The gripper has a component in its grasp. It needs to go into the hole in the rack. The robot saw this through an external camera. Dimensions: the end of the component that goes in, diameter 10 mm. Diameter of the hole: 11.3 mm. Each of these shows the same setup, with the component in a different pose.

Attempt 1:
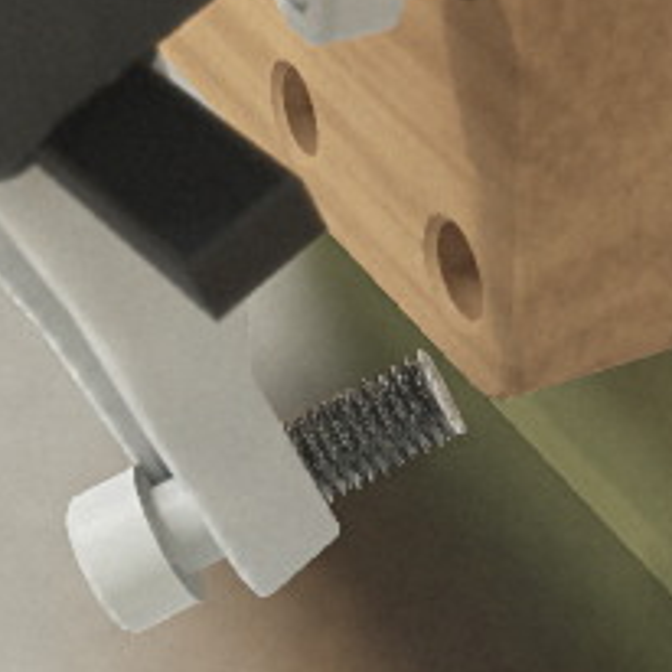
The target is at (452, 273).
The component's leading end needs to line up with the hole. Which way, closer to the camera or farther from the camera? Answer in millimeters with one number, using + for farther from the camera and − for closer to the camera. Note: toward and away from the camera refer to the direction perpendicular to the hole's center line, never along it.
9.9
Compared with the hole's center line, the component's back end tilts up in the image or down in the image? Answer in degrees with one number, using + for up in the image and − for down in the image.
-11
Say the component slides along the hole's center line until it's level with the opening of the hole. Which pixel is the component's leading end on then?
(520, 367)
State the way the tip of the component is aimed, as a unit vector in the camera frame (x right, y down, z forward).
[0.88, -0.47, -0.08]

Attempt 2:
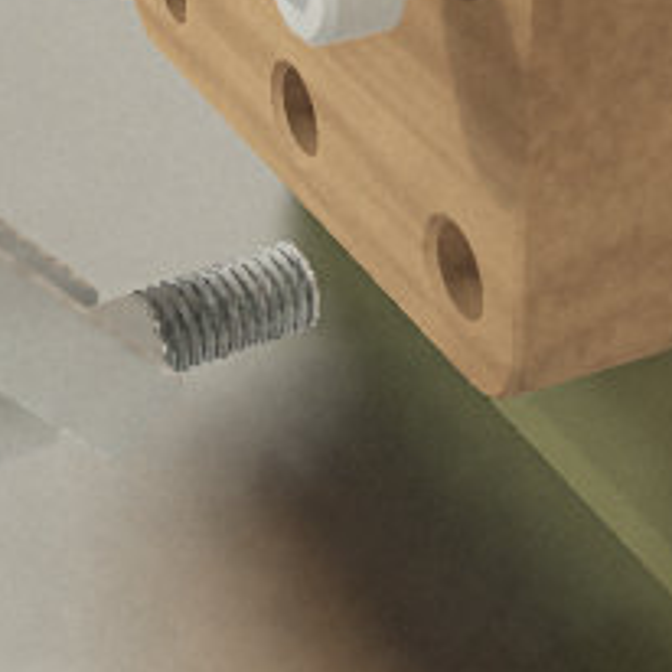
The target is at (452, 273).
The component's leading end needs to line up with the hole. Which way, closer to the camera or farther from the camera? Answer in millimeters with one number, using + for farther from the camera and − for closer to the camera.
-3.9
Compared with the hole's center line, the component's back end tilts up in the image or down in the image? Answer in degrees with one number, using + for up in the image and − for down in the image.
-3
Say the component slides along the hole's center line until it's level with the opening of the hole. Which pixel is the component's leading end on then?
(429, 247)
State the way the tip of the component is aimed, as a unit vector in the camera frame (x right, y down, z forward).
[0.86, -0.27, 0.44]

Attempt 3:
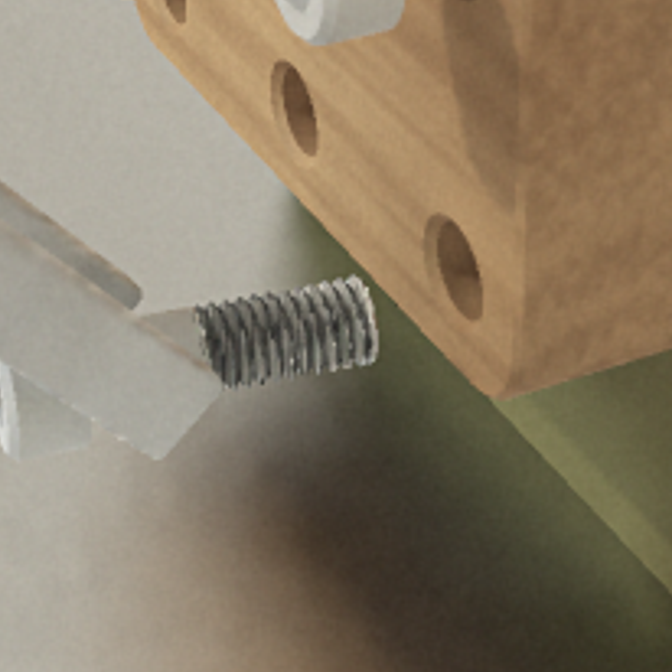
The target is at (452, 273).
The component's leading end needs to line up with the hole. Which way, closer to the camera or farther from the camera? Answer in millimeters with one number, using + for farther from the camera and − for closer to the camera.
-4.0
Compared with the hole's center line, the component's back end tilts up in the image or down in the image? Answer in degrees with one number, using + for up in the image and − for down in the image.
5
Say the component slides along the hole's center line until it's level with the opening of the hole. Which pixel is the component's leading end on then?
(443, 296)
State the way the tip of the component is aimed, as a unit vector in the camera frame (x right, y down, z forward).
[0.96, -0.16, 0.25]

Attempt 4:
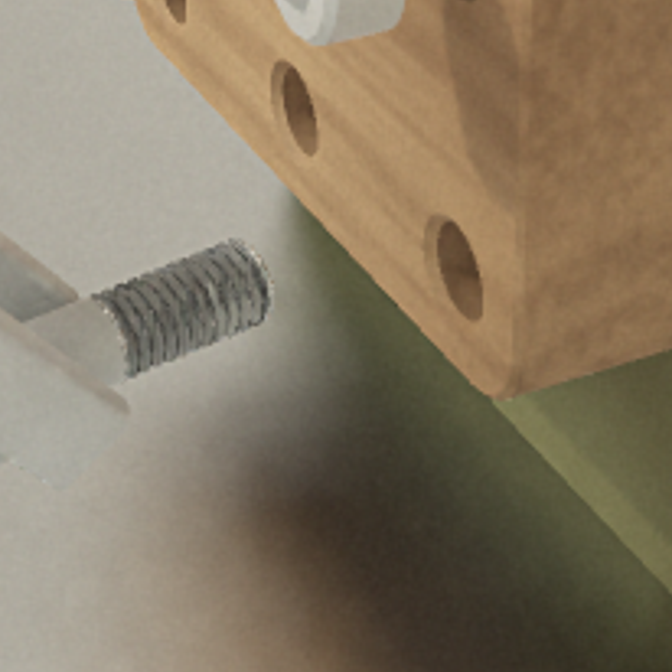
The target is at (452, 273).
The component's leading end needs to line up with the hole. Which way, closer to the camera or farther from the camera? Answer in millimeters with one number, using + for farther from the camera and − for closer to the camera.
-7.9
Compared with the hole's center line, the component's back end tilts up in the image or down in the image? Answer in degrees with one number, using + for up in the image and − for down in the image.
-6
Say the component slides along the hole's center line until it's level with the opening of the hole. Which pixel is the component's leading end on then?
(411, 235)
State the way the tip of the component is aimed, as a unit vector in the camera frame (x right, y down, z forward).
[0.81, -0.30, 0.51]

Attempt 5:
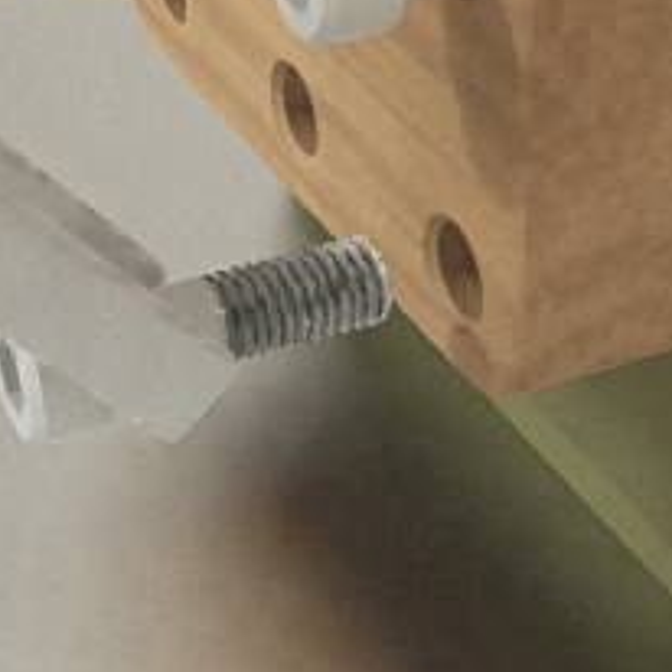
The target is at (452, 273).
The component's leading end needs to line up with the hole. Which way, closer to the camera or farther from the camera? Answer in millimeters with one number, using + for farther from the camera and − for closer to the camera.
0.6
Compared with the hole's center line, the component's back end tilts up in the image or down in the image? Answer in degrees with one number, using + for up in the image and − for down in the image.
1
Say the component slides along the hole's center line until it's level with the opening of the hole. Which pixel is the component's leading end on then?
(449, 255)
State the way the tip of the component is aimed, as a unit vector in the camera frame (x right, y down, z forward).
[0.91, -0.22, 0.35]

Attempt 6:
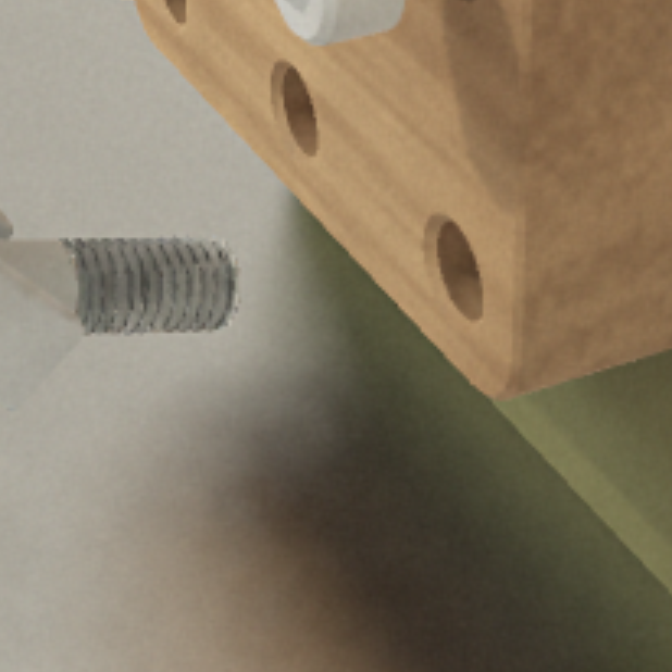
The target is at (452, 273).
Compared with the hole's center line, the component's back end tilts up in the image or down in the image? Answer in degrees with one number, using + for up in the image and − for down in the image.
12
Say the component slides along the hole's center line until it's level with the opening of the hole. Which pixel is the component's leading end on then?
(438, 223)
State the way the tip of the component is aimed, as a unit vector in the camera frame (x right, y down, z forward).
[0.85, 0.02, 0.53]

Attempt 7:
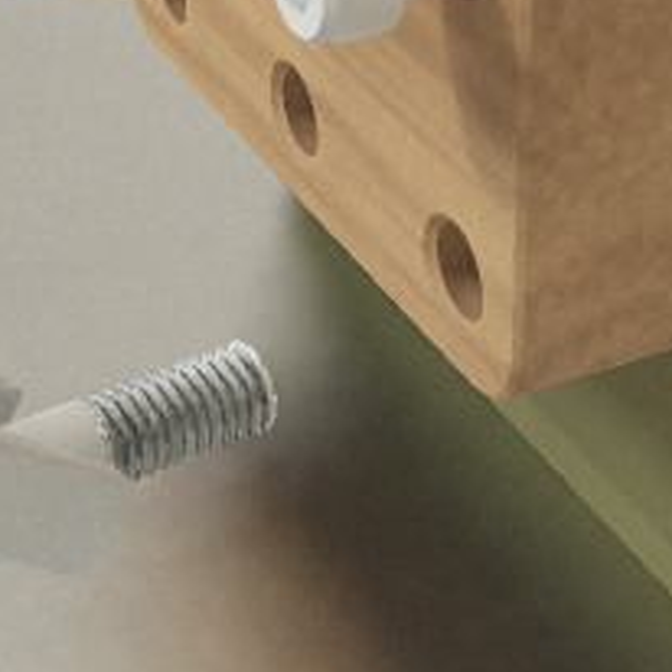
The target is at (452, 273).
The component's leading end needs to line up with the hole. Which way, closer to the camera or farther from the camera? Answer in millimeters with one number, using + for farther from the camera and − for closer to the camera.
2.9
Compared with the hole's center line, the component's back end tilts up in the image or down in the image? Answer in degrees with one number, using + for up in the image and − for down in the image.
-4
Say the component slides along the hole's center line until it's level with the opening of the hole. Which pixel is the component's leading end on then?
(477, 319)
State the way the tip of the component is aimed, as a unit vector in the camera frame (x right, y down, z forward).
[0.84, -0.27, 0.46]

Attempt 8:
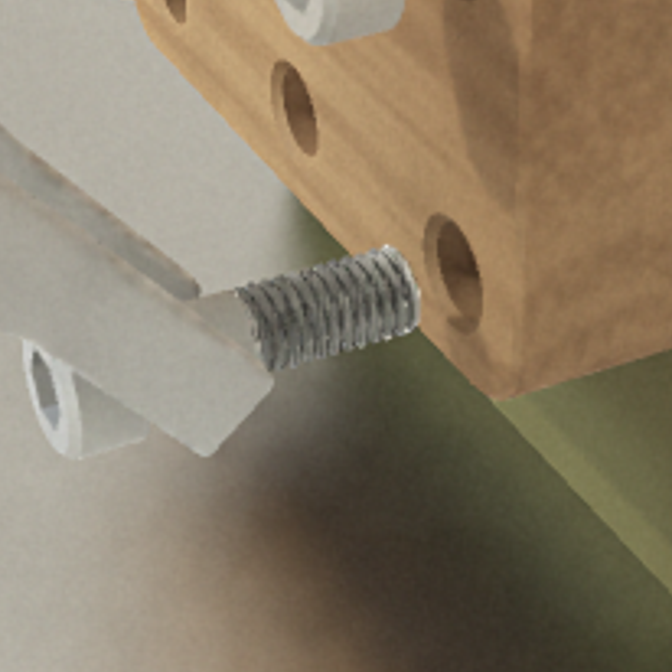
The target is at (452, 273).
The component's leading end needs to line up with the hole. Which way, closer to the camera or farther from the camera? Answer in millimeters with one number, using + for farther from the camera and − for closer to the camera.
0.0
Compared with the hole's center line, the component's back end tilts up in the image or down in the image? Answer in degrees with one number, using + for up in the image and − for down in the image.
0
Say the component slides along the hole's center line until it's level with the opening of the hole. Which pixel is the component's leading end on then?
(452, 273)
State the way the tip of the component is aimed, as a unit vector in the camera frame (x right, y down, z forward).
[0.90, -0.23, 0.37]
